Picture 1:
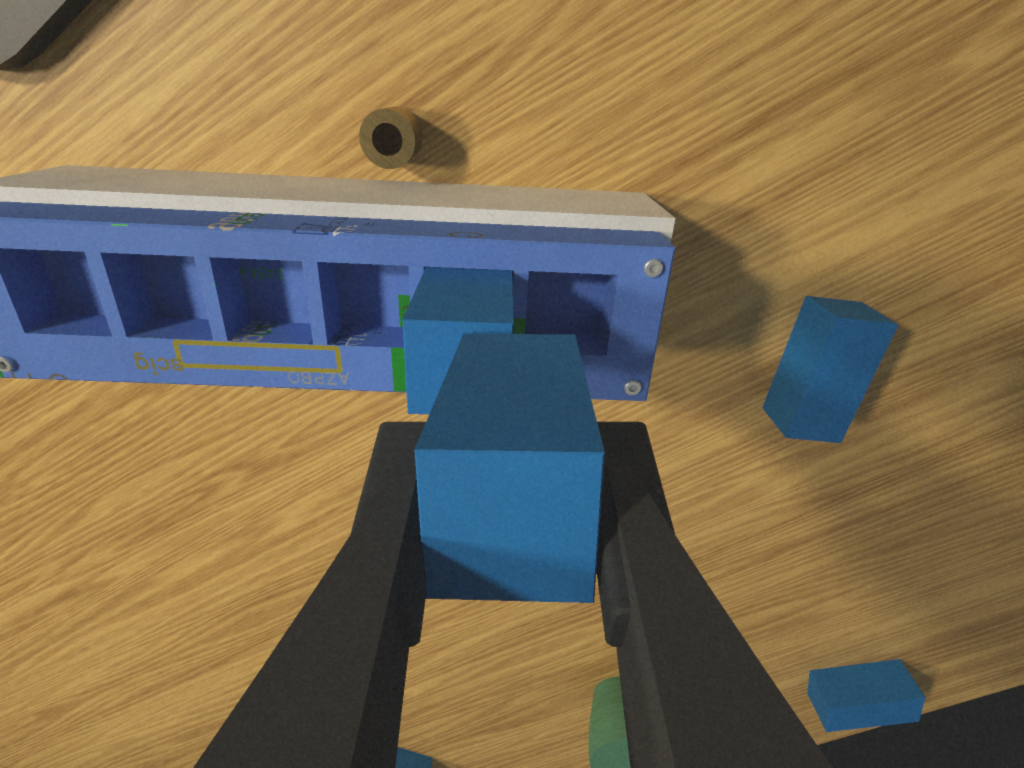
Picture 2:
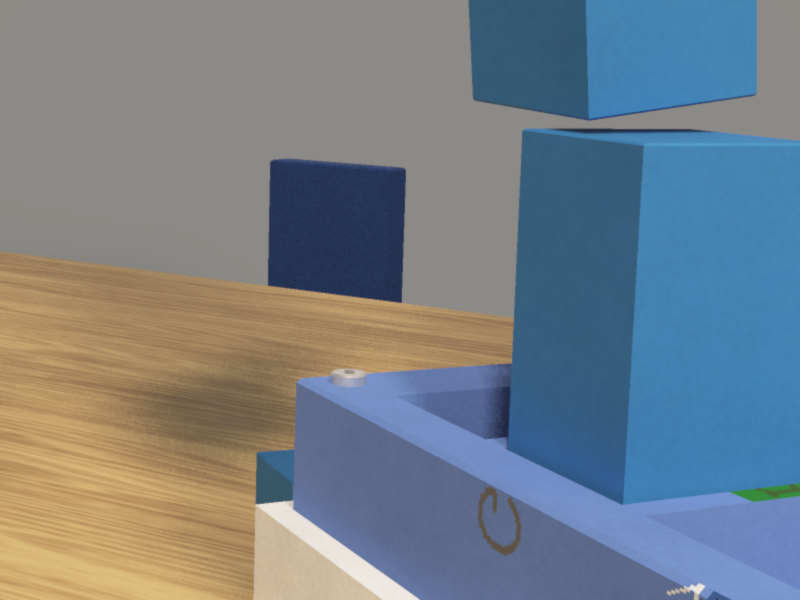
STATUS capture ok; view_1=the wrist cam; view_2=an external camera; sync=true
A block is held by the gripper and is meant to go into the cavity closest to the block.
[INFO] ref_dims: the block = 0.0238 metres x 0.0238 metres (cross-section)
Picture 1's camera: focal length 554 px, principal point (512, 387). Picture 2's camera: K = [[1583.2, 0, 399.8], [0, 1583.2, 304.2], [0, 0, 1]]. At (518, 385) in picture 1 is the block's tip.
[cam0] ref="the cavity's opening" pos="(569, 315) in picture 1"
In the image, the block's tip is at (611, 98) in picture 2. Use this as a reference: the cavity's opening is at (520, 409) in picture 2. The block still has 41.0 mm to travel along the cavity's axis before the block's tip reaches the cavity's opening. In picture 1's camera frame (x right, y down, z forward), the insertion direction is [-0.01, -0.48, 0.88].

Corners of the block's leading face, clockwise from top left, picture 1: (463, 333), (574, 334), (570, 434), (466, 433)
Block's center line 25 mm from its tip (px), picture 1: (515, 436)
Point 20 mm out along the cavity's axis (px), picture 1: (576, 343)
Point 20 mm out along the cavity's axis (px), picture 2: (527, 257)
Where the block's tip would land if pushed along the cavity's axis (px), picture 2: (593, 435)
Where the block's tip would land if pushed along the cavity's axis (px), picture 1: (516, 317)
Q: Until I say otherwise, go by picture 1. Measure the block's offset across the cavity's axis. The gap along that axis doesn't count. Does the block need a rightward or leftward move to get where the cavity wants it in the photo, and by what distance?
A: Rightward, 15.1 mm
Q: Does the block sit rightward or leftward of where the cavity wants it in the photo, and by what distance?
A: Leftward, 15.1 mm
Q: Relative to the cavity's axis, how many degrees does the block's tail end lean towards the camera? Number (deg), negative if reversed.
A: 8
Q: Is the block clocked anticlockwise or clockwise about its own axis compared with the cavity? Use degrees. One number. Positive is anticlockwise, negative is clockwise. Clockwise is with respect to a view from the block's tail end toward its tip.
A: 3
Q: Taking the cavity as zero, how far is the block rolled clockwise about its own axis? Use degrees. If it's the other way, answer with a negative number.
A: -3
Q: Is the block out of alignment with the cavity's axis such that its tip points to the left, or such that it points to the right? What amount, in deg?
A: 1° right
